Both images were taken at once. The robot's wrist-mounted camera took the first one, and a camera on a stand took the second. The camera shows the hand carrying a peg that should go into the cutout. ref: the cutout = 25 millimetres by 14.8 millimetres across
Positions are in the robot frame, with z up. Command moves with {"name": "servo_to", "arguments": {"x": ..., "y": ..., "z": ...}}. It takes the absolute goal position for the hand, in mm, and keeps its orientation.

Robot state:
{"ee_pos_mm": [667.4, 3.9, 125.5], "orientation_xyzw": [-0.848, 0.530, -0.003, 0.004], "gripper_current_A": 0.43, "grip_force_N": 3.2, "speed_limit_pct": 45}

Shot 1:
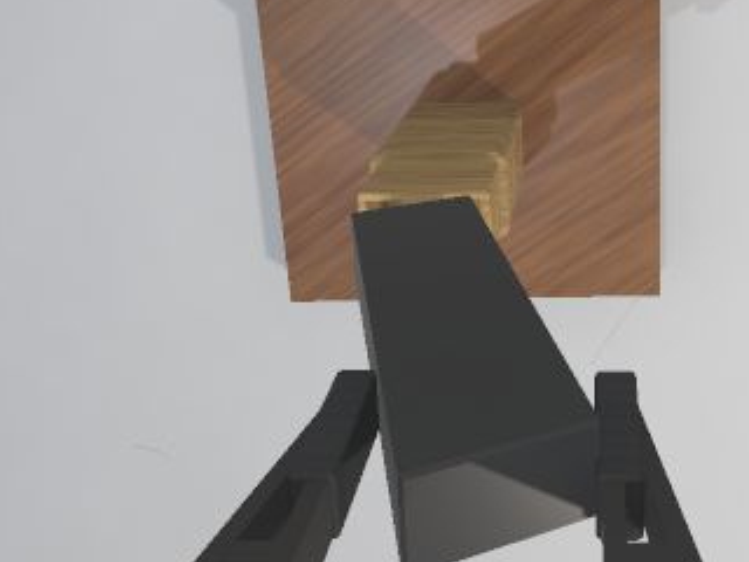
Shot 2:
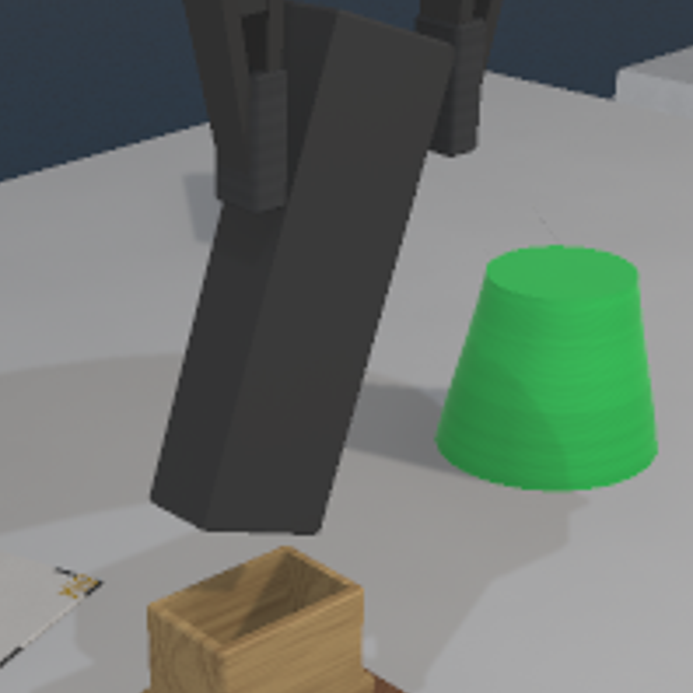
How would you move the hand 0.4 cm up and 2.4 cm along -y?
{"name": "servo_to", "arguments": {"x": 667.4, "y": -20.1, "z": 129.5}}
